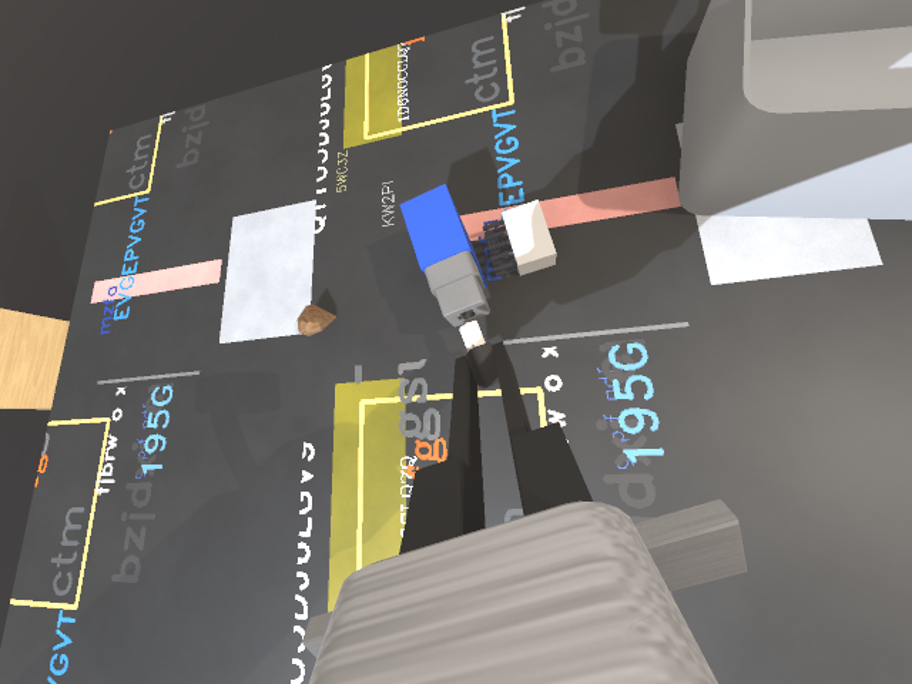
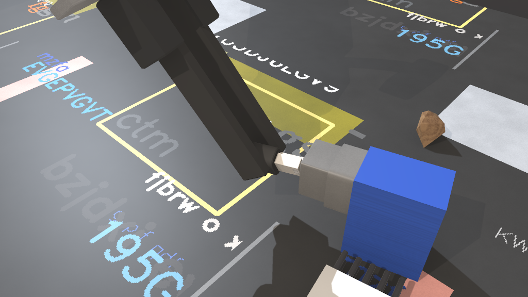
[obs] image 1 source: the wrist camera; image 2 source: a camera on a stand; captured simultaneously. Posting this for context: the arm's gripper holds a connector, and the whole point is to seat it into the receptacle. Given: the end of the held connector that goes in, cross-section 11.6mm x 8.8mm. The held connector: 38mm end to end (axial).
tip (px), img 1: (468, 324)
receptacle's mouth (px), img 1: (468, 314)
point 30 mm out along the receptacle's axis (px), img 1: (485, 363)
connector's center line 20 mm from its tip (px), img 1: (481, 356)
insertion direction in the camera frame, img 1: [-0.32, -0.91, 0.27]
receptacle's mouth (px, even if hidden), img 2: (307, 166)
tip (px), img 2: (301, 167)
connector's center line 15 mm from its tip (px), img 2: (278, 161)
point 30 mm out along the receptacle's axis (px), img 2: (260, 150)
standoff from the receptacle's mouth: 4.2 mm
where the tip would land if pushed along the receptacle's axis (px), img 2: (308, 169)
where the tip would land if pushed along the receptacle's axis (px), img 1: (466, 318)
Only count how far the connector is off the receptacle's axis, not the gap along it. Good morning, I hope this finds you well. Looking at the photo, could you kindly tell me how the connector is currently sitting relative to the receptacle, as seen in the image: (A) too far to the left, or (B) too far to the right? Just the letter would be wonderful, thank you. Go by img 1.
A
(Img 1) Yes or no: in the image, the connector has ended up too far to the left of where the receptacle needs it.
Yes
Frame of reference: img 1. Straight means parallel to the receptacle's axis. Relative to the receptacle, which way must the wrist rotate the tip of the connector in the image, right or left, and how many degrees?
Right, 2 degrees
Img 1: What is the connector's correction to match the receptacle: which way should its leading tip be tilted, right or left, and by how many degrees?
Right, 2 degrees
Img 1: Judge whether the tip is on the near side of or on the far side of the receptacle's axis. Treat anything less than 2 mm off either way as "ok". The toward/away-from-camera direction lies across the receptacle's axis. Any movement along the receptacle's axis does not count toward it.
far side
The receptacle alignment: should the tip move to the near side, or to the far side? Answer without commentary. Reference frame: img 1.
near side
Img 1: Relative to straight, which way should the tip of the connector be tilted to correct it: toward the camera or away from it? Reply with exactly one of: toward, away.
away
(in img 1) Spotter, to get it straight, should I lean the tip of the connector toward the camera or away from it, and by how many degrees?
Away from the camera, 4°
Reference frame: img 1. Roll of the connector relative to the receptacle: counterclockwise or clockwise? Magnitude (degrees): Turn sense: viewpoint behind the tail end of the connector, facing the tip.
clockwise, 26°
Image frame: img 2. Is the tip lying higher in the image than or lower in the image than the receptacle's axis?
lower
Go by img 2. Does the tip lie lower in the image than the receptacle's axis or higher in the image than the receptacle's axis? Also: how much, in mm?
lower, 1.8 mm
